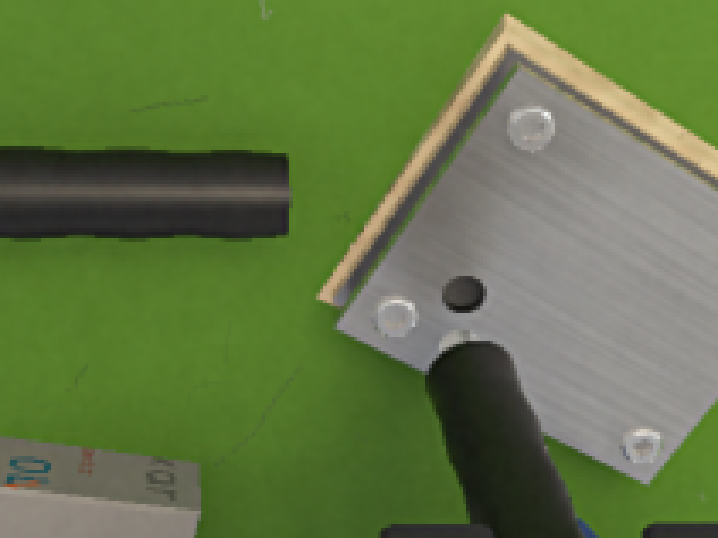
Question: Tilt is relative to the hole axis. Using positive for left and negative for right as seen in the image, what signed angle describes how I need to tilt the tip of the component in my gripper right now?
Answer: -4°
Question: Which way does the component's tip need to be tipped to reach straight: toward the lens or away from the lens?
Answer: Away from the lens, by 5°.
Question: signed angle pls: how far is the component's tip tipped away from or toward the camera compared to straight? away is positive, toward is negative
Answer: -5°
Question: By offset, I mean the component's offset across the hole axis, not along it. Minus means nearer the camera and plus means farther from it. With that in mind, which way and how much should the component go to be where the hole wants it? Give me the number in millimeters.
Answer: -2 mm
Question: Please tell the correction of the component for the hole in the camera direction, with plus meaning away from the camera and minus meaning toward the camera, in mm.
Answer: -2 mm
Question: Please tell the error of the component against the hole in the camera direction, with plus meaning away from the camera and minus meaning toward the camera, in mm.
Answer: +2 mm
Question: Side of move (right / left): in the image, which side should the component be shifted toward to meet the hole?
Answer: Right
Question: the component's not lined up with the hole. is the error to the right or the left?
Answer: to the left
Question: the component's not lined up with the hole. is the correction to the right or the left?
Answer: to the right
